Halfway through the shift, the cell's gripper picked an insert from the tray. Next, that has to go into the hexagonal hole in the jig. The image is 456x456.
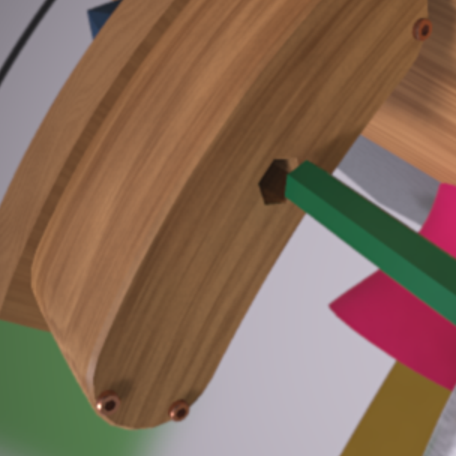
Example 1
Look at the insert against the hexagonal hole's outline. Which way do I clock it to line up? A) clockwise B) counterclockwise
B
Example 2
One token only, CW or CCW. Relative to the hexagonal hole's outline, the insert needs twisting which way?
CCW
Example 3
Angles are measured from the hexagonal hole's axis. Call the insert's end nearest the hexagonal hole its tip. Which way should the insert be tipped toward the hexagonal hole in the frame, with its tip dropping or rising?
dropping
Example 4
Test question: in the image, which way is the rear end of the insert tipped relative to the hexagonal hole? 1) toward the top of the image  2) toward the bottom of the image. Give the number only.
2
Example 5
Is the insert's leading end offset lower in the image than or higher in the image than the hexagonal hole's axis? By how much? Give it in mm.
higher, 1.8 mm
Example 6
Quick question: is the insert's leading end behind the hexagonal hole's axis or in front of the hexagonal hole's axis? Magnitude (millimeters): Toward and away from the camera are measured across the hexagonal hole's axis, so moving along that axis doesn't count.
behind, 2.1 mm
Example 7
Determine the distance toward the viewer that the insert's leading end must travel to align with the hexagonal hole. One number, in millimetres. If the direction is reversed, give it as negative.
2.1
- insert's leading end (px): [303, 181]
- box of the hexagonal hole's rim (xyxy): [259, 158, 300, 204]
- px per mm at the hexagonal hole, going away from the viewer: 4.5
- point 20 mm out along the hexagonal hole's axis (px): [366, 233]
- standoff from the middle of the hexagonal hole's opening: 2.3 mm
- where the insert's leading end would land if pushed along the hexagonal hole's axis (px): [294, 176]
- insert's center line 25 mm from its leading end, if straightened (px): [420, 250]
